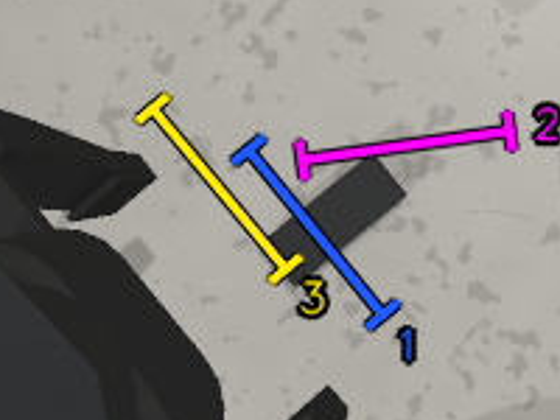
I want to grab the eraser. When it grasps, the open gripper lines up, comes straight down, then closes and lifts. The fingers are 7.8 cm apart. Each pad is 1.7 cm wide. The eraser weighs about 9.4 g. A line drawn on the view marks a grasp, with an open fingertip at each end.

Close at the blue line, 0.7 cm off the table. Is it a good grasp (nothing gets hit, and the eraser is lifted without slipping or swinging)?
Yes
